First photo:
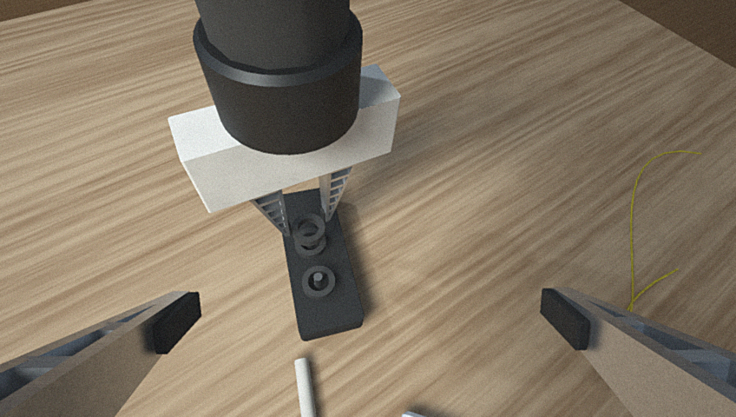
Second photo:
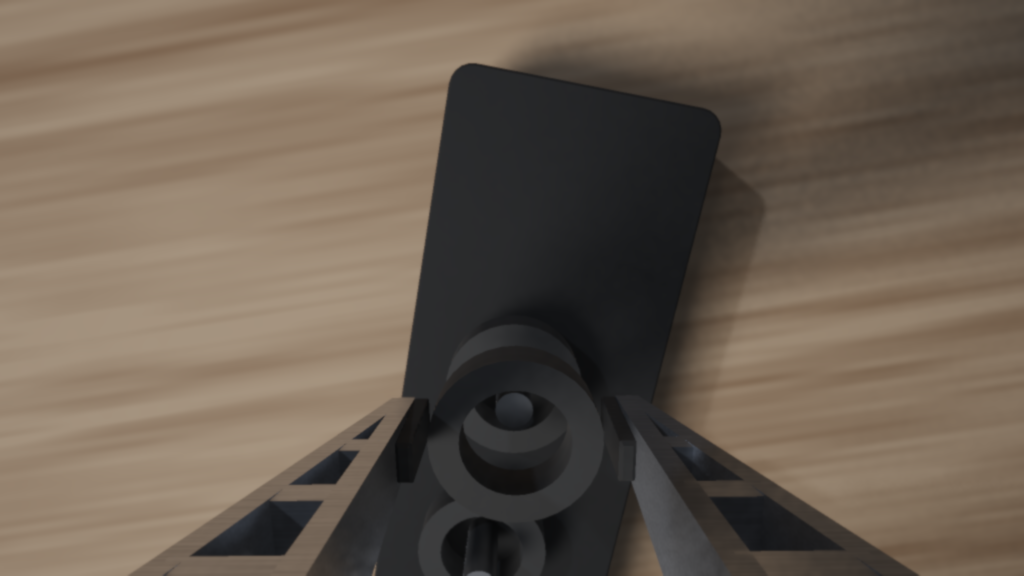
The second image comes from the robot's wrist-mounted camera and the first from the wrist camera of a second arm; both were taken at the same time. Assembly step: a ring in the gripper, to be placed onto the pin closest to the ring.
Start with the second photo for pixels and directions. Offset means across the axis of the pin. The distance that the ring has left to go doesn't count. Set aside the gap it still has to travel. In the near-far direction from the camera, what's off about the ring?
It's too near the camera.
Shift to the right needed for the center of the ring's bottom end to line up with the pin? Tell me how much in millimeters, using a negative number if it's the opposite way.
-0.2
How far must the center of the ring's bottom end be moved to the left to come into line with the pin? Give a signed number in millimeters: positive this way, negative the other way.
0.2
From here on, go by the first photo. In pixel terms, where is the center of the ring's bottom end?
[308, 231]
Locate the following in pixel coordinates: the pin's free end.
[309, 236]
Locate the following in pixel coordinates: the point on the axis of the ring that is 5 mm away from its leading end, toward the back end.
[308, 228]
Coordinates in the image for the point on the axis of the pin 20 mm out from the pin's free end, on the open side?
[307, 224]
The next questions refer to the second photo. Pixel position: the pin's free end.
[514, 410]
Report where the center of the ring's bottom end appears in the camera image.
[515, 422]
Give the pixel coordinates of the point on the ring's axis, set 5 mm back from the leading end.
[515, 437]
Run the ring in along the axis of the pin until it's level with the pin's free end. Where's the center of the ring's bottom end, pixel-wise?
[515, 405]
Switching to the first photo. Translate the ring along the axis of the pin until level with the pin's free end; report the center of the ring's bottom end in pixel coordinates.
[309, 235]
